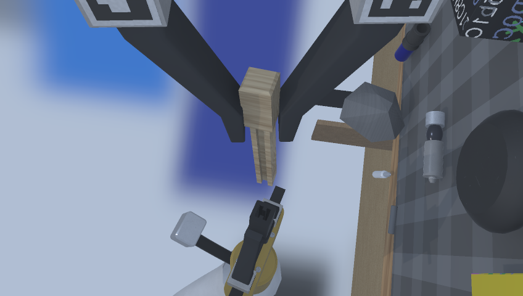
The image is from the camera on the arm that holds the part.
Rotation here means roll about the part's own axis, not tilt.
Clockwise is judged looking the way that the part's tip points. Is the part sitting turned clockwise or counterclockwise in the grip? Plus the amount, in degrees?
18° clockwise
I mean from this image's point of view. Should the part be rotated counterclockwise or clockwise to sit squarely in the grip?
Counterclockwise
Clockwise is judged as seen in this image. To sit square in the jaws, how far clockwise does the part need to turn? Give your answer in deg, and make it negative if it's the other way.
-18
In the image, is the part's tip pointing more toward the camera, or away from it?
Away
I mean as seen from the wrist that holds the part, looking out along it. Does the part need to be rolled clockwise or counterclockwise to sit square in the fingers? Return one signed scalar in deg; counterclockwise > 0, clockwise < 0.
18
